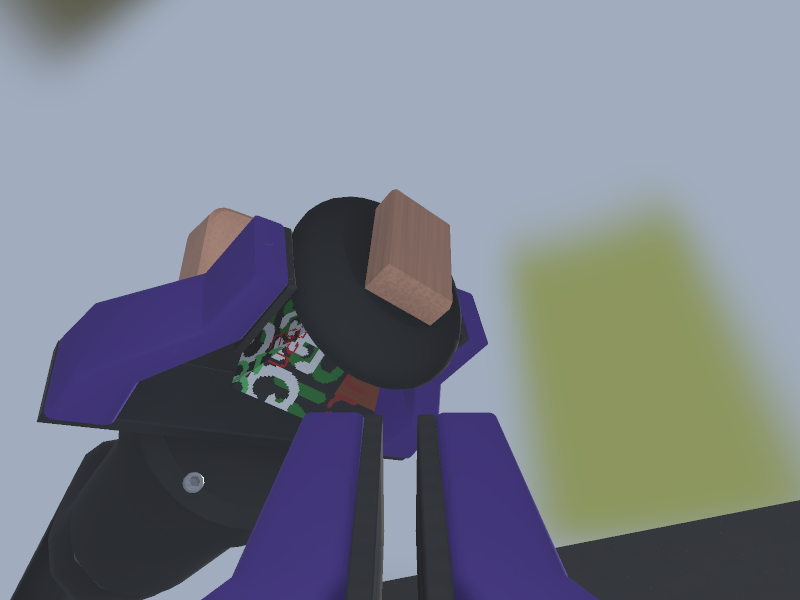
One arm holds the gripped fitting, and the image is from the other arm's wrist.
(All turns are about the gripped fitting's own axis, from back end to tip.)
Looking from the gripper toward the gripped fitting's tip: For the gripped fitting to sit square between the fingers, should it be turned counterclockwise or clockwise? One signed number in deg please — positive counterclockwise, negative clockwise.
-16
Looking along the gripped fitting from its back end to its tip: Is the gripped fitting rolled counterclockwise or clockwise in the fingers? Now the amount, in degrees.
16 degrees counterclockwise
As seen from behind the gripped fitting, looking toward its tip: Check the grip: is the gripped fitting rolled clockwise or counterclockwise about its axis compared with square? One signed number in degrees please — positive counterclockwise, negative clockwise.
16
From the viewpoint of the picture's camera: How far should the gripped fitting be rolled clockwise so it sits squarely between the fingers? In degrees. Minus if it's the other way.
-16
